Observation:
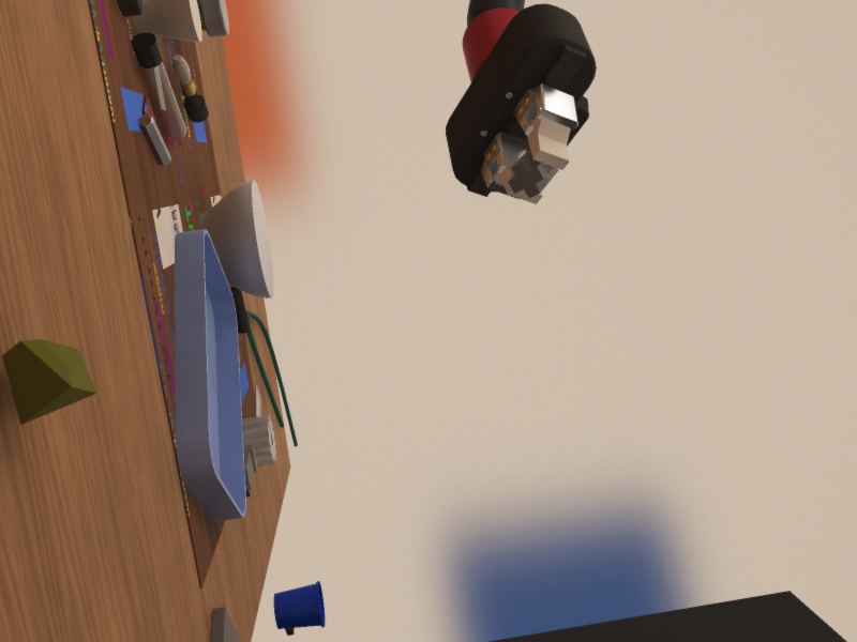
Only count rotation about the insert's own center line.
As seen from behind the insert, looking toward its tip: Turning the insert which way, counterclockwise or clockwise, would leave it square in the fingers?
Clockwise

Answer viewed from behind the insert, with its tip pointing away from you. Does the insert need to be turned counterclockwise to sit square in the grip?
No

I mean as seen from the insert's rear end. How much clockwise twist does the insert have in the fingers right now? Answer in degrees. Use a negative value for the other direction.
-23.9

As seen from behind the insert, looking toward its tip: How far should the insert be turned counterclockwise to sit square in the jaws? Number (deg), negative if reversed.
-23.9
